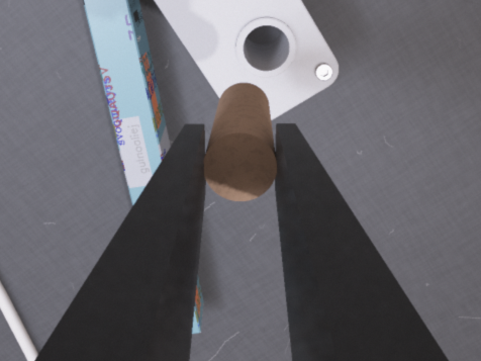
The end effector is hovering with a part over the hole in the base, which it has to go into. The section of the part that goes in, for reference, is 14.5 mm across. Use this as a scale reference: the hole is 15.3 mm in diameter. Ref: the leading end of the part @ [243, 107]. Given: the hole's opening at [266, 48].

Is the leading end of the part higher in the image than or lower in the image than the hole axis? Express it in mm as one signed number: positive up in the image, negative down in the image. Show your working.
Tip at [243, 107], hole at [266, 48]
Gap along the axis ≈ 44.7 mm
Pushed straight in, it lands at [243, 67]
Its miss has a component of 18.8 px down in the image
Scale that way ≈ 2.99 px/mm
Offset = 18.8 / 2.99 = 6.3 mm
So: -6.3

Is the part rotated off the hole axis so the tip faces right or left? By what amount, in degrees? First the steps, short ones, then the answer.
Tip at [243, 107]
30 mm back along its center line: [241, 146]
If it were straight, that would be at [244, 146]
The difference has a component of 3.3 px left
At about 4.43 px/mm, that's 3.3 / 4.43 = 0.7 mm
Its rear end leans asin(0.7 / 30) = 1° that way, so its tip points right
So: Right, 1°

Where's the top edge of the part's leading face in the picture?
[244, 82]

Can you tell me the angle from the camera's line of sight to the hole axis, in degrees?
12°
